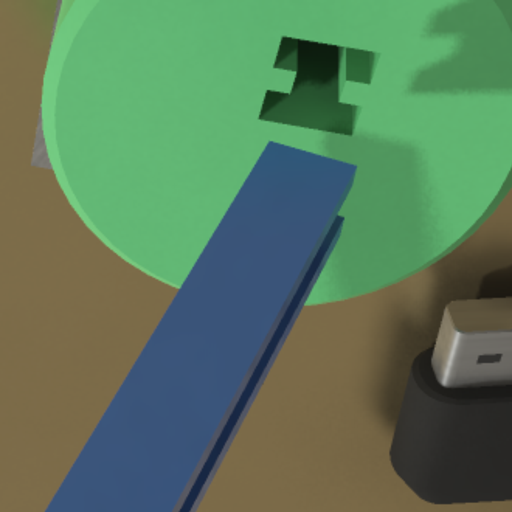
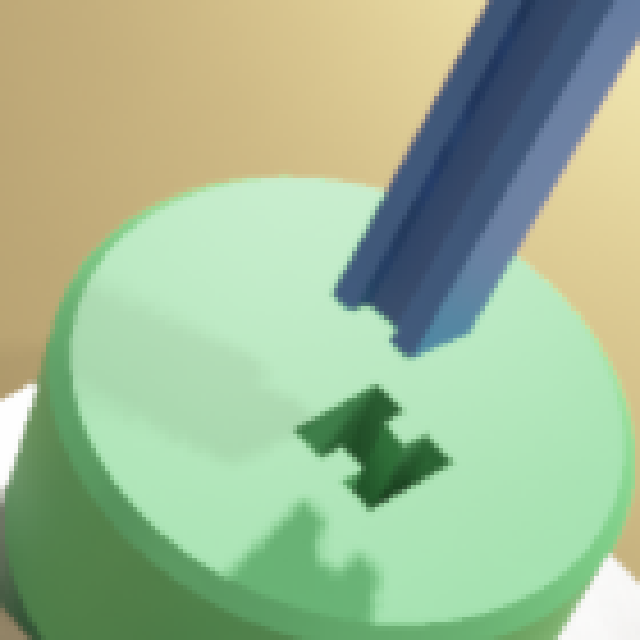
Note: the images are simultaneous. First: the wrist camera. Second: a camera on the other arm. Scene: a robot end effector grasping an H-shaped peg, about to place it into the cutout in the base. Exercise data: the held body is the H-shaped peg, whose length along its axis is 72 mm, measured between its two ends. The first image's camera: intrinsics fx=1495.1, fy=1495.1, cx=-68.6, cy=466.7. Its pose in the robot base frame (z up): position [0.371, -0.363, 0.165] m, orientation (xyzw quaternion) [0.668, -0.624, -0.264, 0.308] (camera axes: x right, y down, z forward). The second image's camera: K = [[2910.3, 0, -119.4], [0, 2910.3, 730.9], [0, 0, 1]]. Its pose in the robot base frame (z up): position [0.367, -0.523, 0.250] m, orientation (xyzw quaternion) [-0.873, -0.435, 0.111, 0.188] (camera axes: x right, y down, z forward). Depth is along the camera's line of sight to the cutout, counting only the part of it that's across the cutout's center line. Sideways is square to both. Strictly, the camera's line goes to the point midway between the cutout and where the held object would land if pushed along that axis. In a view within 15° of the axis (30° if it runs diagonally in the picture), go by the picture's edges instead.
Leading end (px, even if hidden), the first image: [306, 185]
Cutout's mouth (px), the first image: [318, 87]
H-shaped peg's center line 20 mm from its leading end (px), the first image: [238, 307]
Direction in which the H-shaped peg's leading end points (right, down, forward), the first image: [0.46, -0.68, 0.57]
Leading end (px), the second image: [397, 319]
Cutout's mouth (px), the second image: [373, 446]
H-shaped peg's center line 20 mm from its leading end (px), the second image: [507, 121]
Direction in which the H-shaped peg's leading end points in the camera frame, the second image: [-0.32, 0.69, 0.65]
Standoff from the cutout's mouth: 14 mm
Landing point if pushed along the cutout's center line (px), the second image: [352, 421]
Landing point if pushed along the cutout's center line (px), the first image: [308, 111]

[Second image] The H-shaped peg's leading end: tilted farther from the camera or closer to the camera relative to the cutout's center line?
Closer

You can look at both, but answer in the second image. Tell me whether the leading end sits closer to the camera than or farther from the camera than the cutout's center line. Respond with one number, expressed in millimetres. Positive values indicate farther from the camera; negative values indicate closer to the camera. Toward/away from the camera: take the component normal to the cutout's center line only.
+2

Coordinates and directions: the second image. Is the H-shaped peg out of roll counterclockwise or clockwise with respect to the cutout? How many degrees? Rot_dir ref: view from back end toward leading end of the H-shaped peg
5 deg counterclockwise

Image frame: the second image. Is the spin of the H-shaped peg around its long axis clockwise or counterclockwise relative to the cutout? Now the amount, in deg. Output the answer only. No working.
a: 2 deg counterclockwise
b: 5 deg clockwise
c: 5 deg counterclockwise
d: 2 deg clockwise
c

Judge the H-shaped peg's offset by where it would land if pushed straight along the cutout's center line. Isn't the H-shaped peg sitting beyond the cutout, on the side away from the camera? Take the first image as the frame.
Yes
